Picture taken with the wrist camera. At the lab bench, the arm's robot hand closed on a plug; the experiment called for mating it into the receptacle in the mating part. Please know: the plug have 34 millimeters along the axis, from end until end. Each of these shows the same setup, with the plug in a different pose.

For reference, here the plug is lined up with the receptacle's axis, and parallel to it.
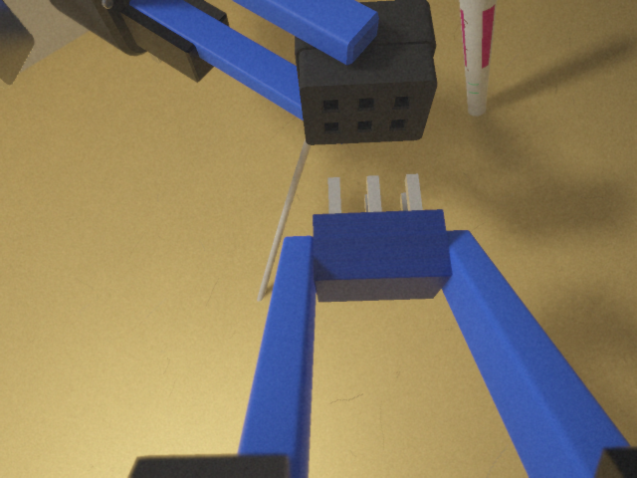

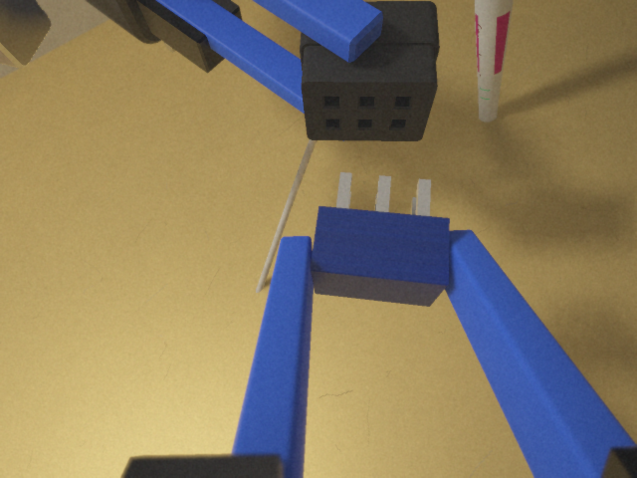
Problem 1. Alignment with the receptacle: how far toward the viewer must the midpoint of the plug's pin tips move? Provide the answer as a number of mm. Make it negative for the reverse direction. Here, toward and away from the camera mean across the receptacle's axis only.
-1
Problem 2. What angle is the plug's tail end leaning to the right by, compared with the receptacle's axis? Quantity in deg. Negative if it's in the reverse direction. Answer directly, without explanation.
-5
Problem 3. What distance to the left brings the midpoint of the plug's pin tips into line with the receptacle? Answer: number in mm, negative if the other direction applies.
6
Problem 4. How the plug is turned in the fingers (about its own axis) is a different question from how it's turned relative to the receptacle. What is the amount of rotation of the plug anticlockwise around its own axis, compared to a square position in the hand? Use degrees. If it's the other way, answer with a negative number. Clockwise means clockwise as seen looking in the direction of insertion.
0
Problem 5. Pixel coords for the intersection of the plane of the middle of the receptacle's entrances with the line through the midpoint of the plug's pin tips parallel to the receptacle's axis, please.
(382, 112)
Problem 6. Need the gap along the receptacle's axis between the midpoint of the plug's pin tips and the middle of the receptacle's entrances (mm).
30 mm

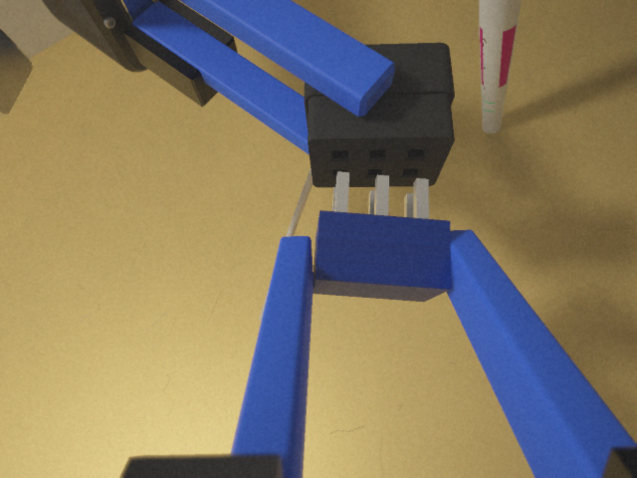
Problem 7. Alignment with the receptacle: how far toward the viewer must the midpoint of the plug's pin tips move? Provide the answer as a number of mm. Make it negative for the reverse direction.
-2
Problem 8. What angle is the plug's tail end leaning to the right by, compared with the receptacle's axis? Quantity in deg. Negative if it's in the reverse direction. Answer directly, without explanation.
-4
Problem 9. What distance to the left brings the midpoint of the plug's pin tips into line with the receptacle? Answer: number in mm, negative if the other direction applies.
0
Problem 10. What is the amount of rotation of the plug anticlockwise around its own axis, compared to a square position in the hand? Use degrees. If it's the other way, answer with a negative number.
-5
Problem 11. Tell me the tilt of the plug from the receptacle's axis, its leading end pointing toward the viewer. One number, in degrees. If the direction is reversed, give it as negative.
3
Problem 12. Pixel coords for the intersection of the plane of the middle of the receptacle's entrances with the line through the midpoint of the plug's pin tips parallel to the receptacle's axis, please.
(377, 161)
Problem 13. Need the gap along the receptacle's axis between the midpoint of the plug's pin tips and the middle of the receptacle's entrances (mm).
9 mm

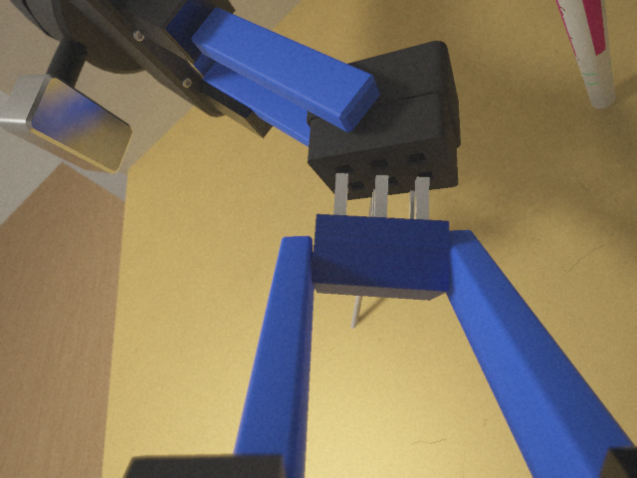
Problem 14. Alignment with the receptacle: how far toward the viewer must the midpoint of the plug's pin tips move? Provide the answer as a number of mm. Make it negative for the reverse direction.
-6
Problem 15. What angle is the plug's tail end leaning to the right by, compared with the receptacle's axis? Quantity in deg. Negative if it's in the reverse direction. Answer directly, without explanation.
-1
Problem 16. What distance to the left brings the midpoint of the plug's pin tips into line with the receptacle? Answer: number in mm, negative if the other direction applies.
-1
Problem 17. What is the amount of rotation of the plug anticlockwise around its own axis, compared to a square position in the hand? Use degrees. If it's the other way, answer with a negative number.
1
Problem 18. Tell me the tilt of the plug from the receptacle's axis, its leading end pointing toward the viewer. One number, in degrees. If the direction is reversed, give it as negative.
7
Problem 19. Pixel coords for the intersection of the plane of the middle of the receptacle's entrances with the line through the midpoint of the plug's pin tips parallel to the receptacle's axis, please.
(380, 164)
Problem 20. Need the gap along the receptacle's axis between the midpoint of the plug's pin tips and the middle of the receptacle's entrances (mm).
7 mm

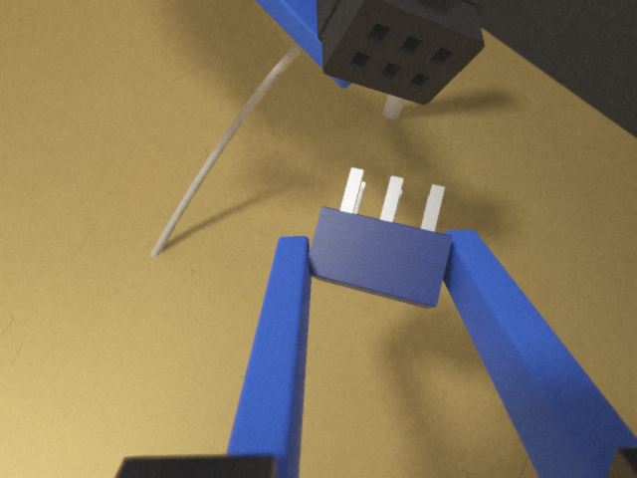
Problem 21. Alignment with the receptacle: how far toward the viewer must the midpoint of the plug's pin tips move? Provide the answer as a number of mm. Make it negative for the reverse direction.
7
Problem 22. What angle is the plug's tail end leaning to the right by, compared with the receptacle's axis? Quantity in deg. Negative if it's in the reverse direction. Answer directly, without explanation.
-19
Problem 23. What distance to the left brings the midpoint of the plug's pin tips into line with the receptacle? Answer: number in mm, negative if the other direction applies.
-6
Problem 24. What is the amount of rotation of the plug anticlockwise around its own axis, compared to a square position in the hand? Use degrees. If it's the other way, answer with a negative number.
7
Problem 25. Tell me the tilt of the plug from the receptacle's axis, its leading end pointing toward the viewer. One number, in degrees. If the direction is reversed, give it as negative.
10
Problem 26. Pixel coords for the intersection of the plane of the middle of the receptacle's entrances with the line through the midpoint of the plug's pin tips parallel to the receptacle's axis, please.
(385, 78)
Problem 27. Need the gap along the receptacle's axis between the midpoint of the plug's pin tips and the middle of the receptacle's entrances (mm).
42 mm

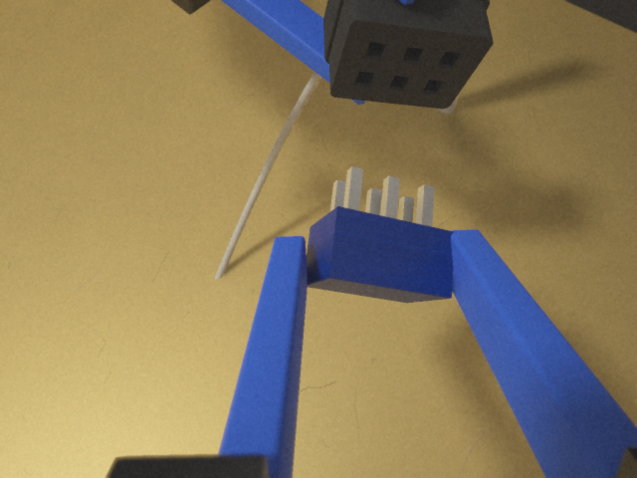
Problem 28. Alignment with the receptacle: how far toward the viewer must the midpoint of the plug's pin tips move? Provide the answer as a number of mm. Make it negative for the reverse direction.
10
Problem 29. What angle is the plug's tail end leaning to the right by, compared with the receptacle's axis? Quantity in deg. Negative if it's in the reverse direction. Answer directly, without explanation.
-10
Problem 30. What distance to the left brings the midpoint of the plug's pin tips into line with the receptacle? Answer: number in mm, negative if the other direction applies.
-11
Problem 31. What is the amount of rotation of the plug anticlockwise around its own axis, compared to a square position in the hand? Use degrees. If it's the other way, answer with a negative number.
-21
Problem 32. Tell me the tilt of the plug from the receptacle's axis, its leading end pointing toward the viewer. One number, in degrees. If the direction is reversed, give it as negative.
6
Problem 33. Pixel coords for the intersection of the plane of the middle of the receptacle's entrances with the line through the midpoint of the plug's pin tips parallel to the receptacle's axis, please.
(375, 97)
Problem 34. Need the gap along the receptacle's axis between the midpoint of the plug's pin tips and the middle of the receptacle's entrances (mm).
35 mm

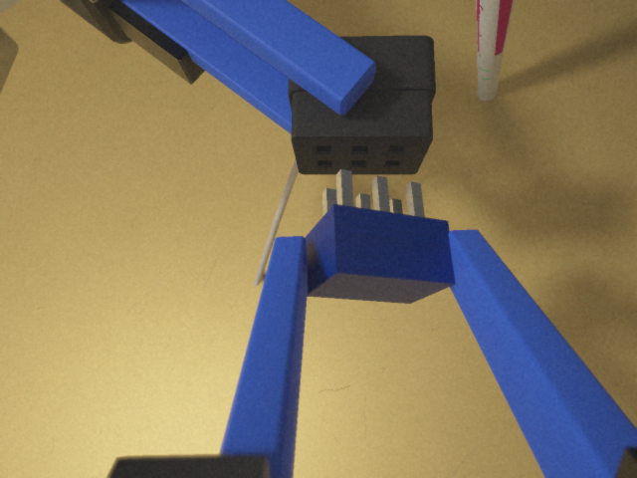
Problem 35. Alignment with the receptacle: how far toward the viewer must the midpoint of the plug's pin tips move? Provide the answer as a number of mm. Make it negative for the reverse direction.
-4
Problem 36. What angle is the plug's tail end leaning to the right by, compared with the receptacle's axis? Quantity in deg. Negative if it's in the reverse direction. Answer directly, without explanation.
3
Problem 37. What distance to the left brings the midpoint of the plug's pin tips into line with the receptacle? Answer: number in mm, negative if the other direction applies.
4
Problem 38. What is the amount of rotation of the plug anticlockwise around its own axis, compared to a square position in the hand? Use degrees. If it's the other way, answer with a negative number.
-23
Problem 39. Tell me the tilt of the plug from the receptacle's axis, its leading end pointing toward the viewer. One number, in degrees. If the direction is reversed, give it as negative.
-9
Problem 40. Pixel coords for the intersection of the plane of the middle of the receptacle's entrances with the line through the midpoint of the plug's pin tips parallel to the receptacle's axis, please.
(370, 151)
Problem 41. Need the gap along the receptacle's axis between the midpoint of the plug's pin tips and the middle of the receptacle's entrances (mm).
13 mm

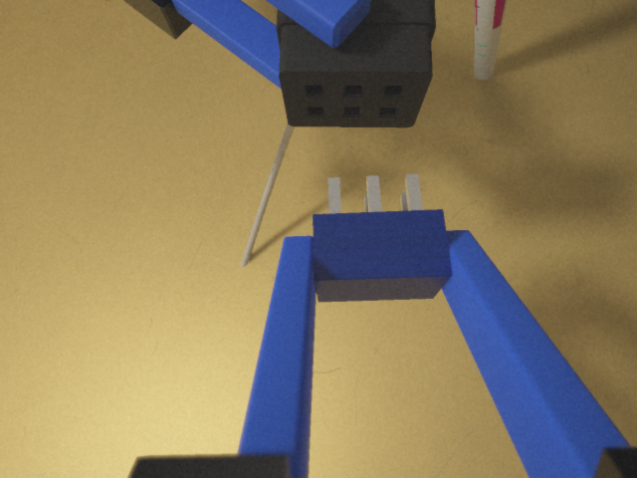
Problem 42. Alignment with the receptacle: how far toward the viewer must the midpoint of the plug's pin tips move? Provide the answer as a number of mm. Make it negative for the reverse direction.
10
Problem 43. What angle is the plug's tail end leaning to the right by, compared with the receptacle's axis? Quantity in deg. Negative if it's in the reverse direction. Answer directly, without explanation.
3
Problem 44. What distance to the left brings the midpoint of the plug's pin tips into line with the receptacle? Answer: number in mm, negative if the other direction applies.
6
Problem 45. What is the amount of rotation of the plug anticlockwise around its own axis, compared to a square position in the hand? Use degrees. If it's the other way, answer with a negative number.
0
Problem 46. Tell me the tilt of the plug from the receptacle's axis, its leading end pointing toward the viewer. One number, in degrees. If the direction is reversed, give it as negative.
-8
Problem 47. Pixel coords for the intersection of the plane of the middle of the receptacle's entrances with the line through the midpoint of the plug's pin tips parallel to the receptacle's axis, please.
(370, 117)
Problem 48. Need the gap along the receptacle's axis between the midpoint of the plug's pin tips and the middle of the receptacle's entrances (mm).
25 mm
